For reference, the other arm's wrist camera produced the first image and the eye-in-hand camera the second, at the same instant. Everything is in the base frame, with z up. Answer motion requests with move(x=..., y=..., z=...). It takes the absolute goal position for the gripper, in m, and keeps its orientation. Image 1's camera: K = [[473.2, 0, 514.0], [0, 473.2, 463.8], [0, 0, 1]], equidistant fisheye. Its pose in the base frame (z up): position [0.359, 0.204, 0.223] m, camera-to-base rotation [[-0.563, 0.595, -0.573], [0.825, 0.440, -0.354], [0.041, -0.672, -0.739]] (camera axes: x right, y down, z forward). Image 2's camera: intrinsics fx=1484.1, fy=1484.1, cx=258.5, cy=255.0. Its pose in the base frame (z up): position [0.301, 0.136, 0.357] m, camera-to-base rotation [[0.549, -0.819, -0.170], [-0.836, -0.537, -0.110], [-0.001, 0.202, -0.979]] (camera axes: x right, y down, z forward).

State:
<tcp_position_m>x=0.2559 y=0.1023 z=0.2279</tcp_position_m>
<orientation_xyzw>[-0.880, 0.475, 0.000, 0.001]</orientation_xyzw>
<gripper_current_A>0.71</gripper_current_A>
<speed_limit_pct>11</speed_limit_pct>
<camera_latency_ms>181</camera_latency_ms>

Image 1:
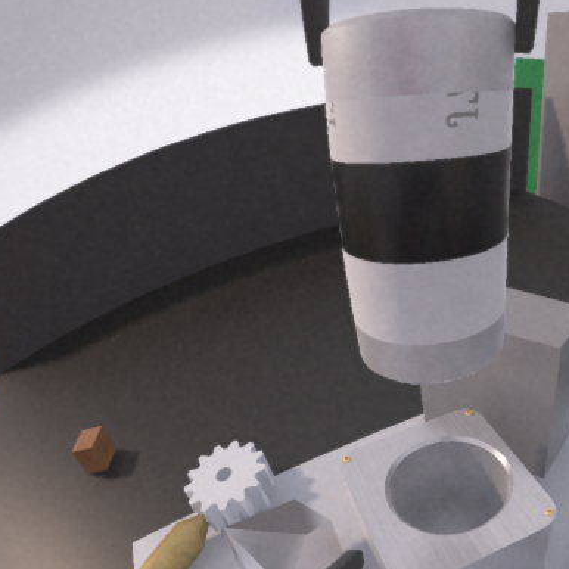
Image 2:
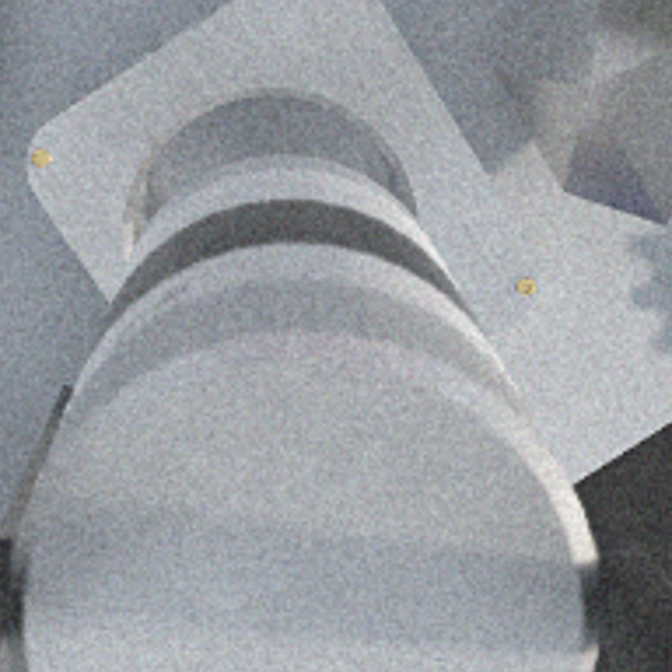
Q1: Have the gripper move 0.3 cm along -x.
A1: move(x=0.2529, y=0.1023, z=0.2279)
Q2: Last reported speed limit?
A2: 11%
